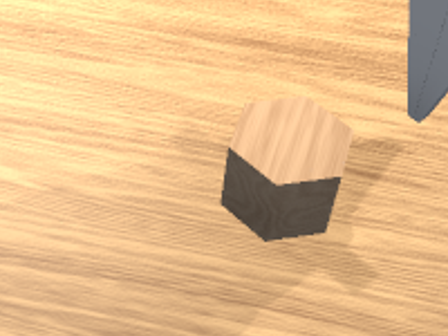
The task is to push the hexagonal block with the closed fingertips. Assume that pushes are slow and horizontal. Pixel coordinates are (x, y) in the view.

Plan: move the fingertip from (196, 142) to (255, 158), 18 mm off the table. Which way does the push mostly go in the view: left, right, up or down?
right

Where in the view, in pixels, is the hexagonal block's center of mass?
(285, 168)

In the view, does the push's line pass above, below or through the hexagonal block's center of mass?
Through it

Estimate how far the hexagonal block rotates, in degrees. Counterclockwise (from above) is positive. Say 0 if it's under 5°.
0
